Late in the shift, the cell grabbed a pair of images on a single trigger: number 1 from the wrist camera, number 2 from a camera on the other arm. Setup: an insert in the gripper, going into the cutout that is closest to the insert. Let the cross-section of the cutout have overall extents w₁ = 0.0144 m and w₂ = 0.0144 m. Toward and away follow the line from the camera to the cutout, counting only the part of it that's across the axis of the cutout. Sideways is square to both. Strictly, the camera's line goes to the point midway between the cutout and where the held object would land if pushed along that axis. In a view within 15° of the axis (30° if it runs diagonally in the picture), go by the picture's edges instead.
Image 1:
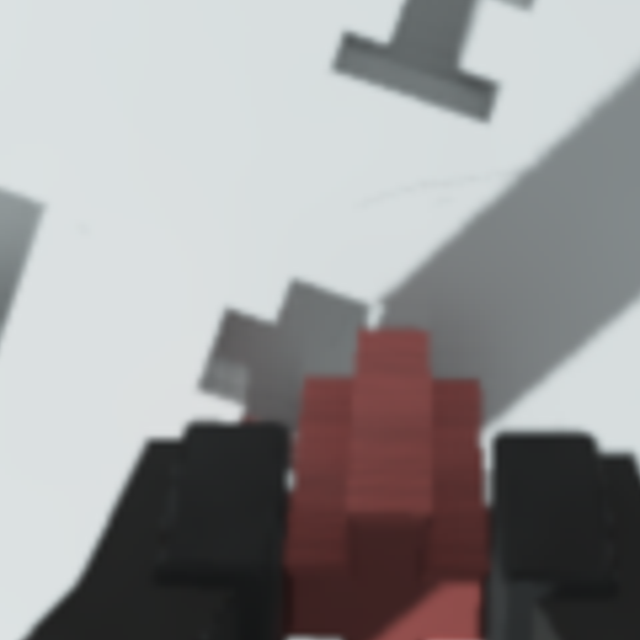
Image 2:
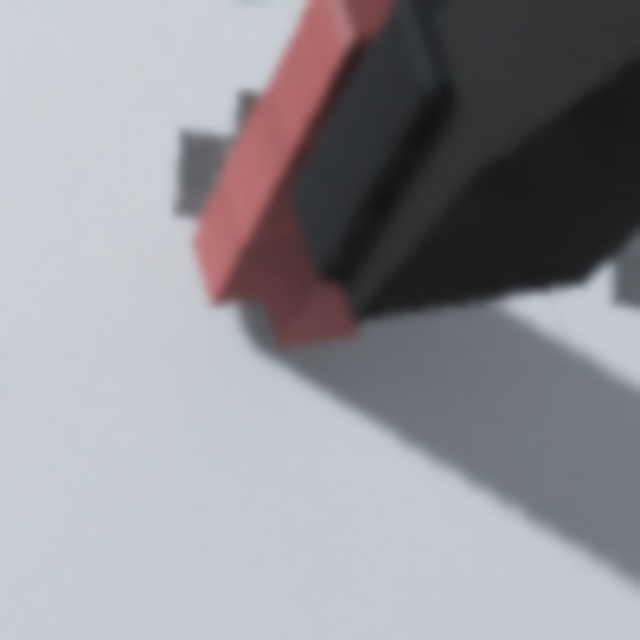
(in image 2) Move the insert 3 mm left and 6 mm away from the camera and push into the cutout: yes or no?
No. Twist the insert 17.9° clockwise, as seen from its rear end. Then make that move, and push it straight in.
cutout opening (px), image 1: [304, 380]
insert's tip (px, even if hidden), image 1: [391, 407]
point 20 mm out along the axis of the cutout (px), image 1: [292, 488]
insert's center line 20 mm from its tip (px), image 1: [388, 518]
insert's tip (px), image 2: [288, 263]
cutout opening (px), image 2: [281, 186]
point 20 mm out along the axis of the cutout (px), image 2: [362, 33]
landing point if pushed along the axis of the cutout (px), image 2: [284, 271]
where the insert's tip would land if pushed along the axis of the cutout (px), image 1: [391, 402]
